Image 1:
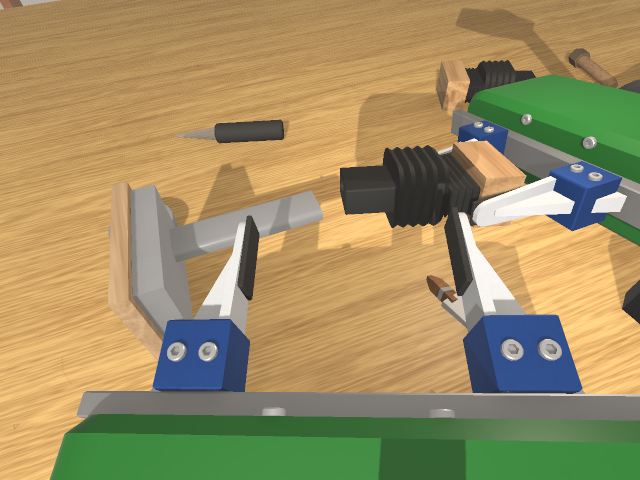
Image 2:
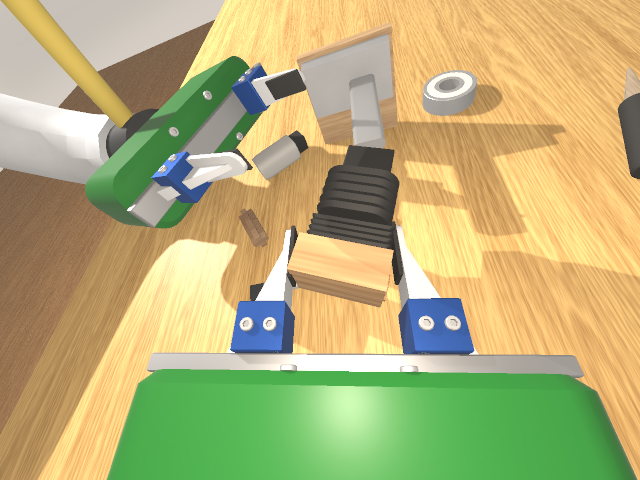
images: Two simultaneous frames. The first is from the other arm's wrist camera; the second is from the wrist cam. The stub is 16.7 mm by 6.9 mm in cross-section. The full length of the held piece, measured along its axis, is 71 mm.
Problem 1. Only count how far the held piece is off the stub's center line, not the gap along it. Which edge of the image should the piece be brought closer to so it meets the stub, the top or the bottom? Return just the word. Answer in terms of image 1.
bottom

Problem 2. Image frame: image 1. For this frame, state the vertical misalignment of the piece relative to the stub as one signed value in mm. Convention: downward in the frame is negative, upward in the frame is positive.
+3.0 mm

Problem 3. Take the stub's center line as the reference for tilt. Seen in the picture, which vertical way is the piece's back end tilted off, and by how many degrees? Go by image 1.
Down, 12°

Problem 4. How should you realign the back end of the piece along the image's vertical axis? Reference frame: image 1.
Tilt it up

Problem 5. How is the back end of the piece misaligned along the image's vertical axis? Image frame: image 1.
Tilted down

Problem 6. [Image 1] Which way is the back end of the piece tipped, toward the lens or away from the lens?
Toward the lens

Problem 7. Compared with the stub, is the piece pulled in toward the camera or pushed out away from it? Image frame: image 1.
Pulled in

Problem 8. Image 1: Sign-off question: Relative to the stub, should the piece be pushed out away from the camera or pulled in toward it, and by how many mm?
Out away from the camera, 2.8 mm

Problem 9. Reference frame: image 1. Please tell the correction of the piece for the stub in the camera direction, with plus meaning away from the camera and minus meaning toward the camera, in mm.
+2.8 mm
